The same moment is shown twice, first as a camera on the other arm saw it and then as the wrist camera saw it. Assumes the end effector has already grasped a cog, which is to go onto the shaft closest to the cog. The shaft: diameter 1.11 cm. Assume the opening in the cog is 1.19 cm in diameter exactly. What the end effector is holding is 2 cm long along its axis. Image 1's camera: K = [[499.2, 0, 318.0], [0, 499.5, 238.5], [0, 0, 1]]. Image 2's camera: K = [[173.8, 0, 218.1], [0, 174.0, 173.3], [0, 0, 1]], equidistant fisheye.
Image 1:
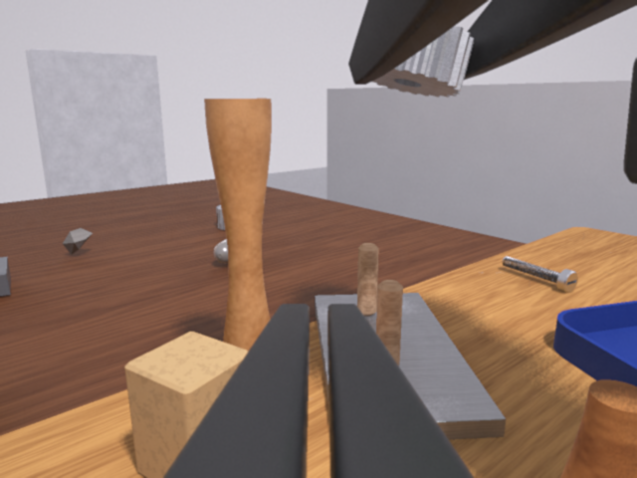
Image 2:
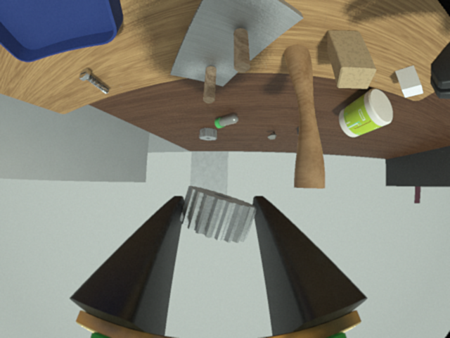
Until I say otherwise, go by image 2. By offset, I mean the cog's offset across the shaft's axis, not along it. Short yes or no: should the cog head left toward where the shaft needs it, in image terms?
No
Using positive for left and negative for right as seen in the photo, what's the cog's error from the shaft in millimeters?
+10.2 mm
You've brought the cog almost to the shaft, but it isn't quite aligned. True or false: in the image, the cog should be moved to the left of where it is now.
False
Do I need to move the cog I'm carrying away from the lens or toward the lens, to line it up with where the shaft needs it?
I need to move it toward the lens.
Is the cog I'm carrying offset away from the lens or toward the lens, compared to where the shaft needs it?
It's offset away from the lens.
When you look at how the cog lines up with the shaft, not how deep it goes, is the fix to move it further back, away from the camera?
No
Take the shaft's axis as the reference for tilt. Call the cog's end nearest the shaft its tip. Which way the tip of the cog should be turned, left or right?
It should be turned to the left.
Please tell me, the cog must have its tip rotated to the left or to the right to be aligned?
To the left.
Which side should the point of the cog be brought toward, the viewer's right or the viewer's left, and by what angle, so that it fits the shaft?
The viewer's left, 15°
